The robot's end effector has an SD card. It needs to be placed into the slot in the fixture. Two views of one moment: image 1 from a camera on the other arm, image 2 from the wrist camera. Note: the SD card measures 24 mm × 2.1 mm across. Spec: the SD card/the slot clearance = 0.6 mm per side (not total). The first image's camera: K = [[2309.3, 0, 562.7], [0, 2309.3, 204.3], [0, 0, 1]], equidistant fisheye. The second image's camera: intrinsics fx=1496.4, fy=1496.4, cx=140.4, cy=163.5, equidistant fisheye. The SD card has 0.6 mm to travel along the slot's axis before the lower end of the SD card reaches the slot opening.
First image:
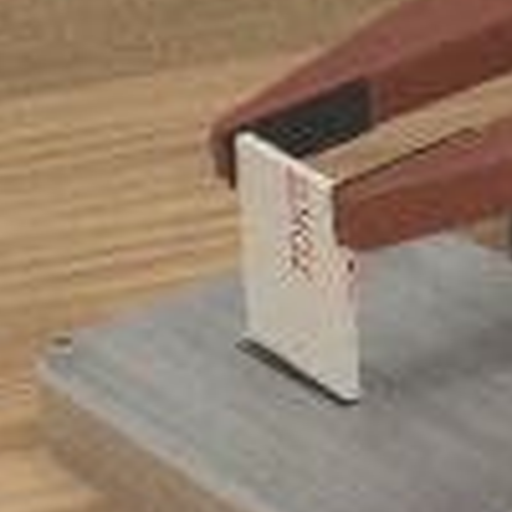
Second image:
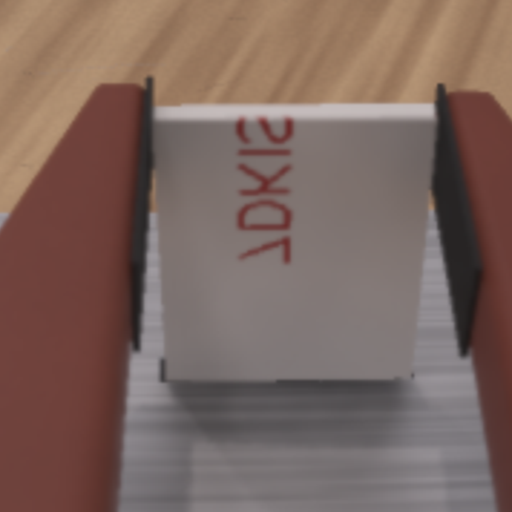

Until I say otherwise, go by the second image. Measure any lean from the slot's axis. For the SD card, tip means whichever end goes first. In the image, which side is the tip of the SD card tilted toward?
Right

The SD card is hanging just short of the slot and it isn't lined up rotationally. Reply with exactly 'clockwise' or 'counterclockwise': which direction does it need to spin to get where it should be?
counterclockwise

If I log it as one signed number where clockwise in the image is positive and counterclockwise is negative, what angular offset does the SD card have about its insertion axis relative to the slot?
3°

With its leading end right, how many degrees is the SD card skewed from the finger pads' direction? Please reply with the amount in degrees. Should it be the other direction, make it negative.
2

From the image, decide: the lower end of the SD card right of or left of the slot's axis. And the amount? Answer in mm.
right, 0.3 mm

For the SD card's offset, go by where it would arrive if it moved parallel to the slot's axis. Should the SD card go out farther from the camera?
Yes

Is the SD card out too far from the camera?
No

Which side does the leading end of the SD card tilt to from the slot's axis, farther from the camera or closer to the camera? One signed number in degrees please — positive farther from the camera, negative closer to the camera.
0
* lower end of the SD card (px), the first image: (303, 365)
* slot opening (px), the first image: (296, 372)
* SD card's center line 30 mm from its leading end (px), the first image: (292, 176)
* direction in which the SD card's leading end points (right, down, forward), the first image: [-0.01, 0.89, 0.46]
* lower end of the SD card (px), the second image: (288, 373)
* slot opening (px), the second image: (286, 368)
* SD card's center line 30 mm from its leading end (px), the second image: (294, 129)
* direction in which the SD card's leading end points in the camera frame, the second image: [0.05, 0.78, 0.62]
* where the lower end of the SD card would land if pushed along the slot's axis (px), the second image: (288, 378)
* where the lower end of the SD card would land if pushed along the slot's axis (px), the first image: (303, 369)

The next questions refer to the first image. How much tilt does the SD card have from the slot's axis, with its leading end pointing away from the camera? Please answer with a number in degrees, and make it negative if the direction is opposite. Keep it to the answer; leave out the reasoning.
2
